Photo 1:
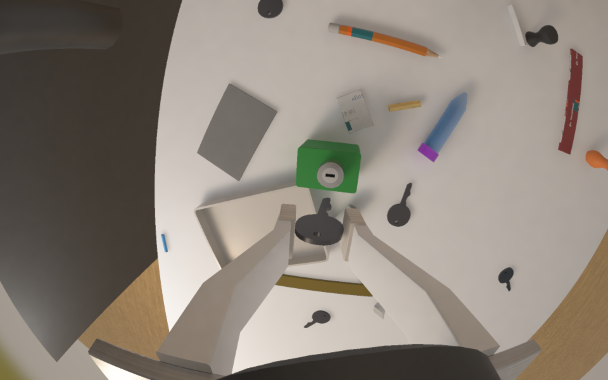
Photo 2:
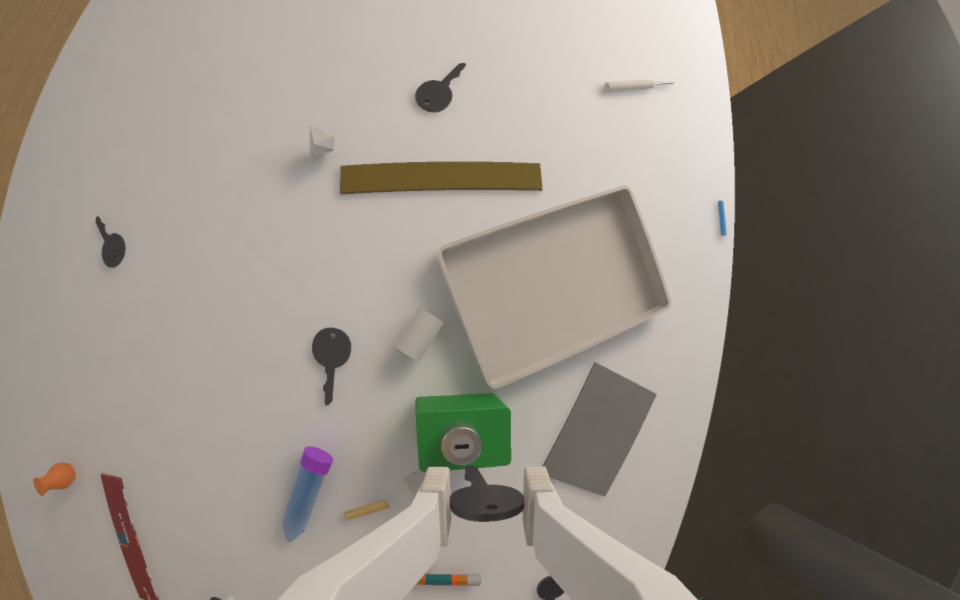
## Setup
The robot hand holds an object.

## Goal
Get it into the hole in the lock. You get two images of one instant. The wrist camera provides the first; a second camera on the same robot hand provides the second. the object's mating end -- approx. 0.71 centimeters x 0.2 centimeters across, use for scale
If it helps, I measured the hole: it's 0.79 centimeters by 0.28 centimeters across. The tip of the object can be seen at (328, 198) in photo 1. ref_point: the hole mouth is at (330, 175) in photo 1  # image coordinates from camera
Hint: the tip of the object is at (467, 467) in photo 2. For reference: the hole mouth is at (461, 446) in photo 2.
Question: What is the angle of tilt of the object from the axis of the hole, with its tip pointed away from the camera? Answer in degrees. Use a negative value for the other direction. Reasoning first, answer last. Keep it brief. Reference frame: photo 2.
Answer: If it were straight, the object would be seen about 24° from end-on
It's seen about 22° from end-on
Its tail end leans 24 - 22 = 2° closer to the camera, so its tip points farther from the camera
So: 2
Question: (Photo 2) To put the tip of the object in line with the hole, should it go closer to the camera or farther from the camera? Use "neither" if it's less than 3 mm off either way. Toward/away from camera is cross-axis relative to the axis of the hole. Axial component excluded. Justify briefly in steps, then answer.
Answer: Photo 2: tip at (467, 467), hole at (461, 446)
Photo 1: tip at (328, 198), hole at (330, 175)
Let g be the gap along the axis, d the offset away from photo 2's camera, and s the offset to the right in photo 2
s ≈ -0.9 mm
In photo 2 it looks 9.8 mm out along the axis: 0.35 g + 0.94 d + 0.01 s = 9.8
In photo 1 it looks 15.6 mm out along the axis: 0.3 g - 0.87 d + 0.4 s = 15.6
Solving: g = 40.1 mm, d = -4.5 mm
So: Farther
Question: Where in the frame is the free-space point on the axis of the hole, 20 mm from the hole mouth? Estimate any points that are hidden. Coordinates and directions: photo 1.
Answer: (328, 183)
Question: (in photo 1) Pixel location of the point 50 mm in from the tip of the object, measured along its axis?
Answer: (315, 239)
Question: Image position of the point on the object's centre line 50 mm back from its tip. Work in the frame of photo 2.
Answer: (494, 514)
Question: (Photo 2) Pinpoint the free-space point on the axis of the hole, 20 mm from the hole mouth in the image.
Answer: (466, 459)
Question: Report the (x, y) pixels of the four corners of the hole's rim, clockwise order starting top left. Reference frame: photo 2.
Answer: (454, 444), (468, 443), (469, 448), (454, 449)
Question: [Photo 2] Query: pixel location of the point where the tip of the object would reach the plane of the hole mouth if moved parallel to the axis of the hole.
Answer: (457, 440)
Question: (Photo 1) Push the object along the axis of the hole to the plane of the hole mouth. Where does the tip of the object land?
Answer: (332, 180)
